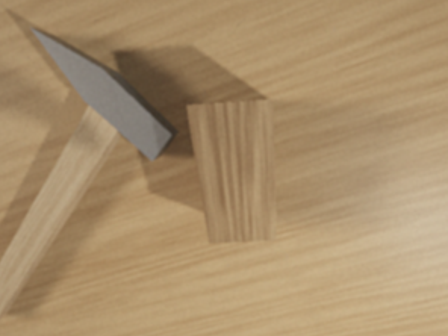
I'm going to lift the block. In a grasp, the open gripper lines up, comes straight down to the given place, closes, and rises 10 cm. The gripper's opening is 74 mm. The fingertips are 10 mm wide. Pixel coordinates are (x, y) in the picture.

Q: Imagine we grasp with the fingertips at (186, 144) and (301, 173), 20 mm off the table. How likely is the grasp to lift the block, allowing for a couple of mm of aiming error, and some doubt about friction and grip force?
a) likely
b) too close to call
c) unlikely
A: a
